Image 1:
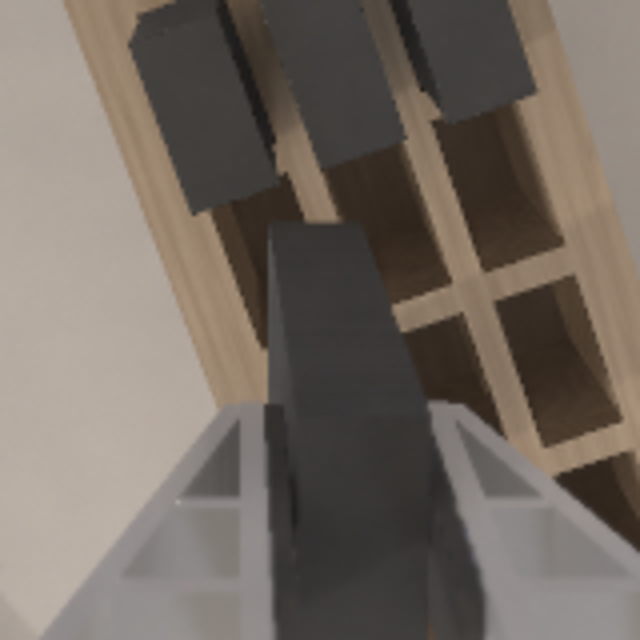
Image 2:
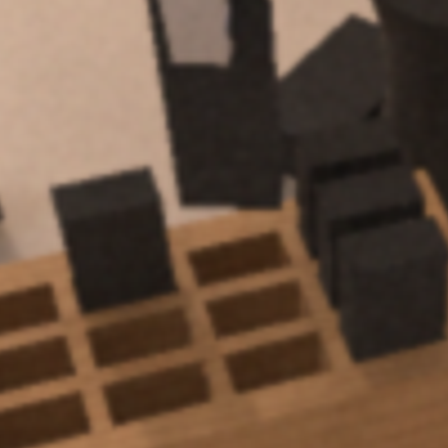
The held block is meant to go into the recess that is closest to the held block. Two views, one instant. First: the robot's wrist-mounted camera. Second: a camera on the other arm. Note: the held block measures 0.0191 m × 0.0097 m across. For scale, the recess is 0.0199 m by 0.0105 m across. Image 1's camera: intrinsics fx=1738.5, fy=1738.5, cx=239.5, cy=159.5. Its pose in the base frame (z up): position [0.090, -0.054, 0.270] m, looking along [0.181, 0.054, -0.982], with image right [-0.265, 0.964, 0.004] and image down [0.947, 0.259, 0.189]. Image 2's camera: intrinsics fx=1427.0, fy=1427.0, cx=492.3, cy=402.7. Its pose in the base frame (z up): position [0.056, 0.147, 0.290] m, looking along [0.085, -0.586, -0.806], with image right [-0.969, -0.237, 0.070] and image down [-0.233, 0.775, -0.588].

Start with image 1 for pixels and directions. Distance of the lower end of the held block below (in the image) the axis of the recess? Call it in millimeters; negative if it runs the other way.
-0.7
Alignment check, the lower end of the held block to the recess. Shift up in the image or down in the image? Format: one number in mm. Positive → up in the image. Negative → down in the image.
-0.7
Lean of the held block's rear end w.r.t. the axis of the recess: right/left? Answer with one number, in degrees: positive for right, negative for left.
+0.7
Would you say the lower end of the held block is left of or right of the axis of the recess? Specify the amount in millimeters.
Right, 3.6 mm
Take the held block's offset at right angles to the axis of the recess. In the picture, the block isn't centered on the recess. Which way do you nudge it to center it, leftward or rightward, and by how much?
Leftward, 3.6 mm
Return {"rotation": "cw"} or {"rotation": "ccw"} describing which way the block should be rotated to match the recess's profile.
{"rotation": "ccw"}
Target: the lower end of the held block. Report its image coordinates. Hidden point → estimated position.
(313, 309)
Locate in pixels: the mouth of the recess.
(274, 262)
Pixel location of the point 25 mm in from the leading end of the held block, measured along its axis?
(329, 383)
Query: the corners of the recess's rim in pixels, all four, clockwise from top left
(205, 200), (288, 171), (343, 322), (261, 351)
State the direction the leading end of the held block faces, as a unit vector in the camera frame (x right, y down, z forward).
[-0.02, -0.19, 0.98]
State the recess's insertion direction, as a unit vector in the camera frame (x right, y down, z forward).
[0.00, -0.19, 0.98]
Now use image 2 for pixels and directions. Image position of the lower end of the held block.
(232, 190)
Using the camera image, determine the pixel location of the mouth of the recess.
(239, 258)
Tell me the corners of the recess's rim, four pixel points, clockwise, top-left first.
(185, 251), (278, 229), (293, 265), (197, 288)
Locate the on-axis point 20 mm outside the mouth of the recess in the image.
(231, 189)
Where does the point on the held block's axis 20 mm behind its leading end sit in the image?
(223, 113)
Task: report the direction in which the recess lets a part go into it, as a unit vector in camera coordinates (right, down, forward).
[-0.07, 0.59, 0.81]
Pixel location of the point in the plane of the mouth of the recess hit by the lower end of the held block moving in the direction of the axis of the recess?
(241, 271)
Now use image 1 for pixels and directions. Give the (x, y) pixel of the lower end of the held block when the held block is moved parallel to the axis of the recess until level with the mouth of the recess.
(304, 256)
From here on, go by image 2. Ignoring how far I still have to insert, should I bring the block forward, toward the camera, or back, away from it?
I should bring it back.
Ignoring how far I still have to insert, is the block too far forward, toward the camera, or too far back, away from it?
It's too far forward.
